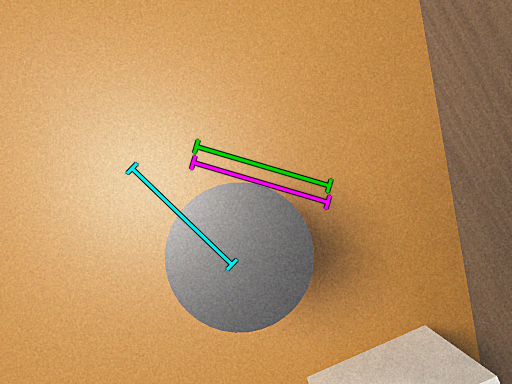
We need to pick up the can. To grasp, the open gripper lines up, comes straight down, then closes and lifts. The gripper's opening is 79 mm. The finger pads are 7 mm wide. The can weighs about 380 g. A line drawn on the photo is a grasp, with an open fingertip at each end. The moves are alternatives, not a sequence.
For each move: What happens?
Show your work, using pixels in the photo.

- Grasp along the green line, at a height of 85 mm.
Open fingertips: (196, 146) and (329, 185)
Way in: clear.
Between the pads: nothing. They close 8 mm to the side of it.
Answer: The fingers miss it, and close on air.

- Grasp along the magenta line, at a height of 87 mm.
Open fingertips: (193, 162) and (327, 202)
Way in: clear.
The fingers overlap it by 23 mm from their tips.
They meet a corner or a slope.
That's too steep for friction to hold.
Answer: It slips out as the fingers close.
